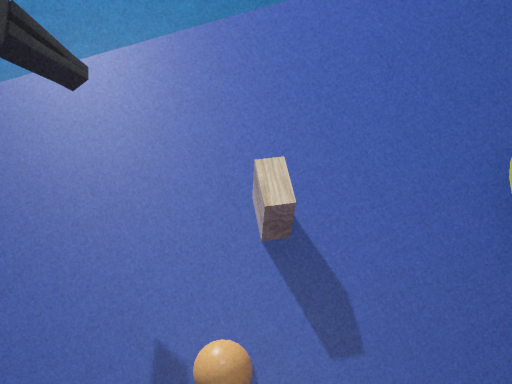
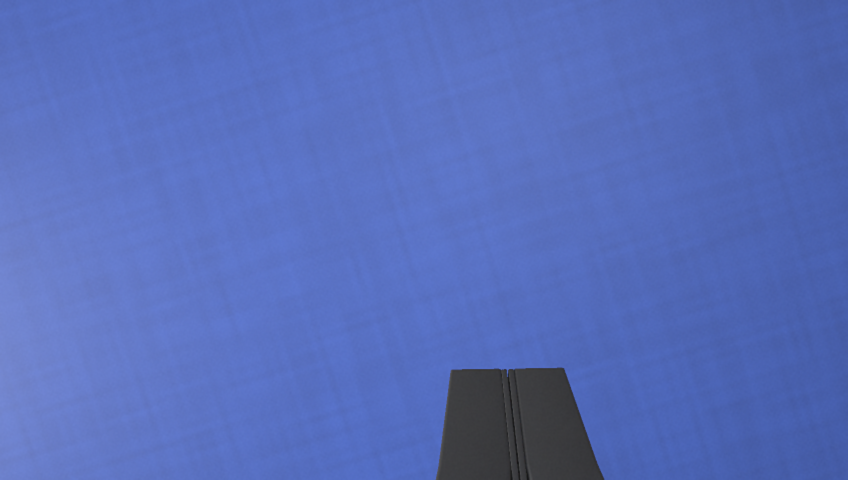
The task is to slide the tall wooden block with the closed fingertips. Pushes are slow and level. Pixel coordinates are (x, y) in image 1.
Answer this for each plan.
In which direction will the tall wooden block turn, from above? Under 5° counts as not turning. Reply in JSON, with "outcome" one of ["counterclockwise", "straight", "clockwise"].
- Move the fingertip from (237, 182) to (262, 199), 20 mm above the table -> {"outcome": "clockwise"}
